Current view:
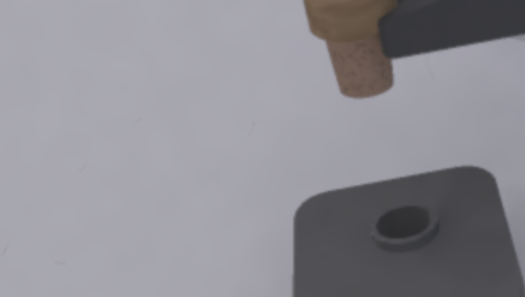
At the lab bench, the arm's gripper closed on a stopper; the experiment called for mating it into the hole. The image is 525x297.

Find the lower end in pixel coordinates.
(366, 85)
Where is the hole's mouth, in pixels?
(403, 222)
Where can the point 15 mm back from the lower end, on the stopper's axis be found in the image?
(356, 32)
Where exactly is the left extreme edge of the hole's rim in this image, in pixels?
(376, 228)
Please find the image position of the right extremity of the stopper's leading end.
(393, 80)
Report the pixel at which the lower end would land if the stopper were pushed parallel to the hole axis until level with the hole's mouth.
(397, 216)
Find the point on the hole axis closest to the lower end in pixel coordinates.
(373, 90)
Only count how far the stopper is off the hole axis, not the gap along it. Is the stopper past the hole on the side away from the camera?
Yes
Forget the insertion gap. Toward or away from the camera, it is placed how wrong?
Too far away from the camera
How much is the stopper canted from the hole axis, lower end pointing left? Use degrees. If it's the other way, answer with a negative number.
+2
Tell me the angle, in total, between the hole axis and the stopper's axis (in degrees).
2
